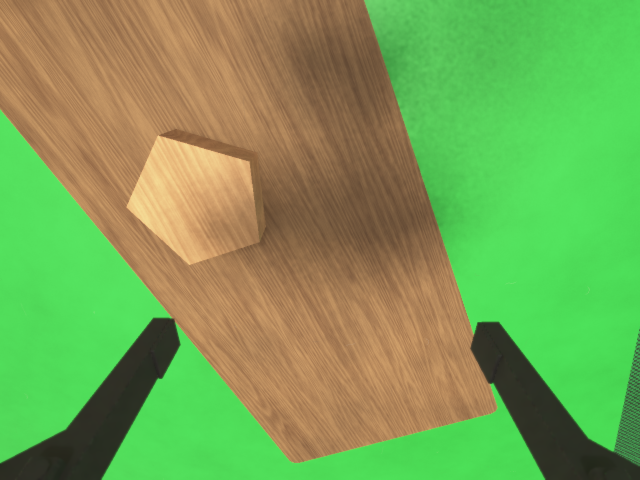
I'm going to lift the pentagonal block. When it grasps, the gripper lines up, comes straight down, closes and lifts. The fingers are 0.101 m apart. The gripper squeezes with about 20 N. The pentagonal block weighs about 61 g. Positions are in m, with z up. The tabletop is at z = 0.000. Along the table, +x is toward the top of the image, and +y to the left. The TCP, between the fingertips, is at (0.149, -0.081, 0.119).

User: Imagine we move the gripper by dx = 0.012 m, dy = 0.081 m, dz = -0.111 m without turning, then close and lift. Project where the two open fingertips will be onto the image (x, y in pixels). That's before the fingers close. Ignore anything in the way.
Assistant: (117, 193) and (276, 194)

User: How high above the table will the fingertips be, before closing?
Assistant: 0.008 m

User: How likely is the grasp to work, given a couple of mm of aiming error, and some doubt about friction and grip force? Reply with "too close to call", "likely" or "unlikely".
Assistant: likely

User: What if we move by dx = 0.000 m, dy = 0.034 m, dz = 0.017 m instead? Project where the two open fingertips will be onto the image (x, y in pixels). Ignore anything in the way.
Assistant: (43, 368) and (379, 373)

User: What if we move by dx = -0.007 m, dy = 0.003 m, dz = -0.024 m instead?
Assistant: (196, 304) and (439, 307)

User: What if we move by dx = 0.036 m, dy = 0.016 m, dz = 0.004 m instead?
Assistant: (94, 241) and (449, 244)

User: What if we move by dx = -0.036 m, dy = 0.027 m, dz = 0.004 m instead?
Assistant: (121, 410) and (387, 414)

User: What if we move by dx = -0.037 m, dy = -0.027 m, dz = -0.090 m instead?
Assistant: (287, 277) and (447, 279)

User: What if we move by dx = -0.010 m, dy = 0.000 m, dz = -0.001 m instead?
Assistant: (184, 350) and (466, 353)

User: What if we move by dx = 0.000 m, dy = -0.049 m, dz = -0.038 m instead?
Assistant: (322, 273) and (553, 276)

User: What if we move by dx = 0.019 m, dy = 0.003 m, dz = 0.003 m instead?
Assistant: (151, 290) and (480, 294)
